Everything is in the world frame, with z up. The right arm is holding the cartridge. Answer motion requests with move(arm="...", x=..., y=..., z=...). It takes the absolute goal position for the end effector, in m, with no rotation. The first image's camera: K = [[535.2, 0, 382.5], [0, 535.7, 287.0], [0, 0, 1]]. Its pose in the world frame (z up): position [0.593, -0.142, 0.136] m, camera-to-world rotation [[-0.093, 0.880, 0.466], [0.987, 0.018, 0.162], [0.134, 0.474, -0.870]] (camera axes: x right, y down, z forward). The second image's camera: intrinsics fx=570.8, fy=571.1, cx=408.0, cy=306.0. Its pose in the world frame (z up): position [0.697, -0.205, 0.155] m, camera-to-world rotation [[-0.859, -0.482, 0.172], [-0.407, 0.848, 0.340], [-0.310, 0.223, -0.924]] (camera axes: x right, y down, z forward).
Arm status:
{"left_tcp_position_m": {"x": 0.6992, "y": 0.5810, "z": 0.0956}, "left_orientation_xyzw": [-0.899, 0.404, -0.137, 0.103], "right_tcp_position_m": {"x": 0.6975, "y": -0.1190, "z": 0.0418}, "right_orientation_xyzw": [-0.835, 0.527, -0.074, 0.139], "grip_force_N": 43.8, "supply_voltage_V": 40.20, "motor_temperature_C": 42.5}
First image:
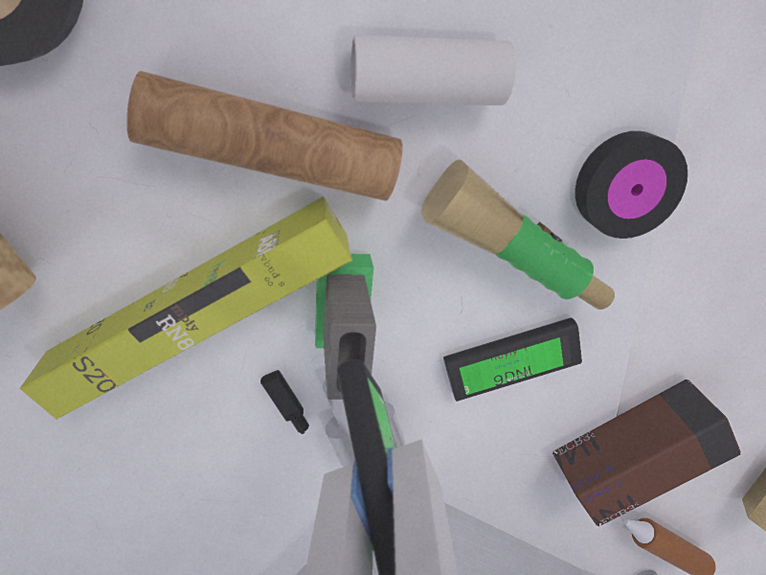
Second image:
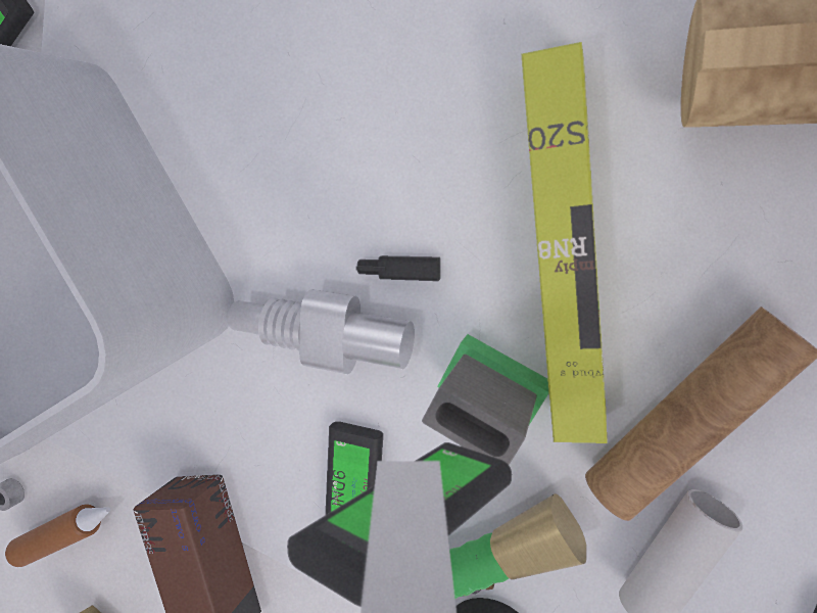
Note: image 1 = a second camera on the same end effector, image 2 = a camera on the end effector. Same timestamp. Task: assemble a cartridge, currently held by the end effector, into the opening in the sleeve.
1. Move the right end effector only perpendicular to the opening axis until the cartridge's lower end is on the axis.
move(arm="right", x=0.7024, y=-0.1200, z=0.0418)

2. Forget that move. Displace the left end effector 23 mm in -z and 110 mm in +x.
move(arm="left", x=0.8092, y=0.5810, z=0.0726)
